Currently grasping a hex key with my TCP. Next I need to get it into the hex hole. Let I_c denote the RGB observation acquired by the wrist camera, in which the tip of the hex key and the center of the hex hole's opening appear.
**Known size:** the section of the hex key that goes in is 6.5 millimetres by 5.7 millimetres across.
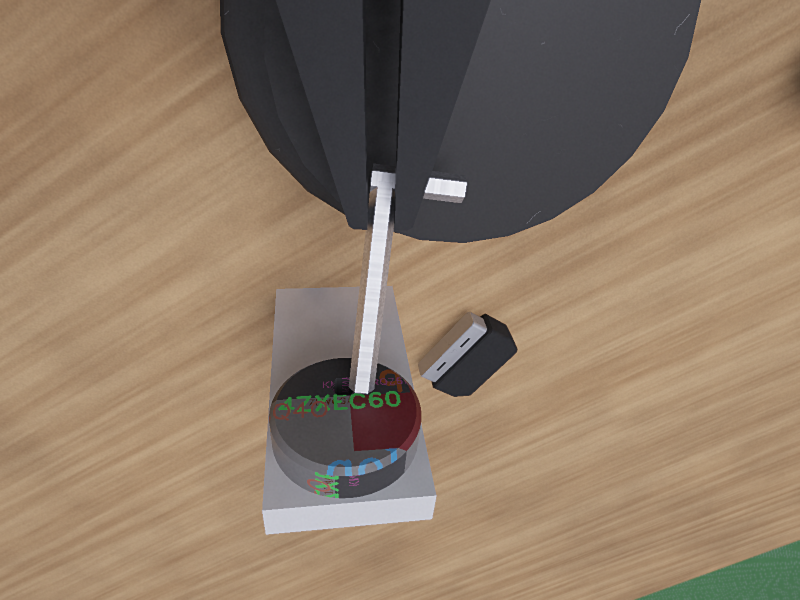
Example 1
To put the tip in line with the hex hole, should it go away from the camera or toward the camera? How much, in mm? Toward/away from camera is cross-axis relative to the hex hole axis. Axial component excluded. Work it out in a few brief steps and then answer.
Tip at [361, 389], hex hole at [343, 386]
Gap along the axis ≈ 1.2 mm
Pushed straight in, it lands at [361, 392]
Its miss has a component of 6.5 px toward the camera
Scale that way ≈ 2.89 px/mm
Offset = 6.5 / 2.89 = 2.2 mm
=> Away, 2.2 mm
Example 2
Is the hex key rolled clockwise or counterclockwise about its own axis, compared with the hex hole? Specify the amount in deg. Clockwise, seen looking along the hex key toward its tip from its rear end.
Clockwise, 6 deg
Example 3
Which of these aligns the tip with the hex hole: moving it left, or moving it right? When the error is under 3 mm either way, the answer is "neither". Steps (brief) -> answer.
Tip at [361, 389], hex hole at [343, 386]
Gap along the axis ≈ 1.2 mm
Pushed straight in, it lands at [361, 392]
Its miss has a component of 17.6 px right
Scale that way ≈ 3.89 px/mm
Offset = 17.6 / 3.89 = 4.5 mm
=> Left
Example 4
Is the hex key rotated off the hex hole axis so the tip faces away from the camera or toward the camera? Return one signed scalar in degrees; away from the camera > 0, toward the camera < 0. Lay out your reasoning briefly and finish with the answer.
If it were straight, the hex key would be seen about 43° from end-on
It's seen about 67° from end-on
Its rear end leans 67 - 43 = 24° away from the camera, so its tip points toward the camera
=> -24
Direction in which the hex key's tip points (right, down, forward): [-0.12, 0.96, 0.24]
